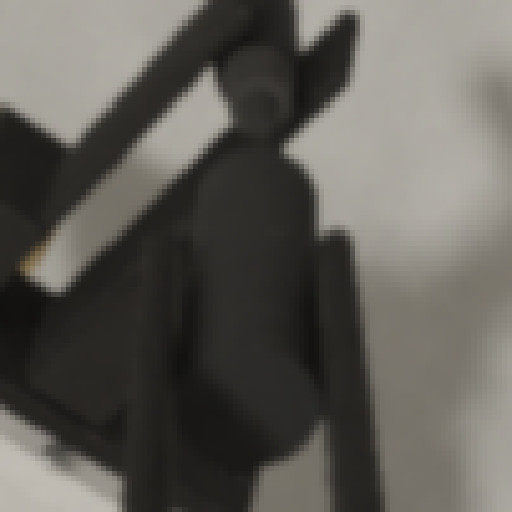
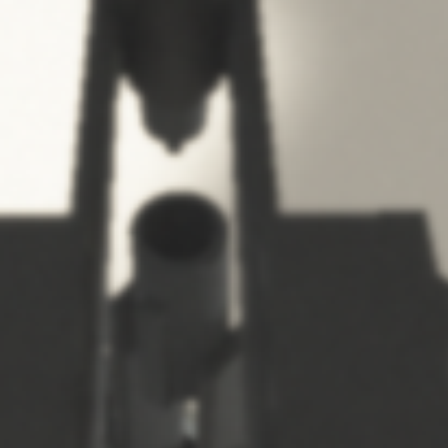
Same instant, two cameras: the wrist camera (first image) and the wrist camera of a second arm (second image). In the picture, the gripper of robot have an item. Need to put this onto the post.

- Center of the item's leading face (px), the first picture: (258, 200)
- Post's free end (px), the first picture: (260, 127)
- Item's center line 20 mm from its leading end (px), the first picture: (253, 301)
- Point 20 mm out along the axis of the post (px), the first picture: (262, 212)
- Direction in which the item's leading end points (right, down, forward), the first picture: [0.04, -0.42, 0.91]
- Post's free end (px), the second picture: (173, 147)
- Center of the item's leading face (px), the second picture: (178, 229)
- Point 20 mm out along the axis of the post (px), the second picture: (173, 237)
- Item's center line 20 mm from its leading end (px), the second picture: (182, 307)
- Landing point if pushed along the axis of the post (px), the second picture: (178, 147)
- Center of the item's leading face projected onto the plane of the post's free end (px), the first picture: (256, 125)
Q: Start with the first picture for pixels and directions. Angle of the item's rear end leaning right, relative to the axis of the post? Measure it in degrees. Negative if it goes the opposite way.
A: -2
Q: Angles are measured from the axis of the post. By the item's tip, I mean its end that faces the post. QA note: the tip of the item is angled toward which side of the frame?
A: Right
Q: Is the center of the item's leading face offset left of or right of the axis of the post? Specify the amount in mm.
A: 0 mm
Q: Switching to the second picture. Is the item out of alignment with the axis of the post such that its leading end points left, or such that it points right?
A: Left
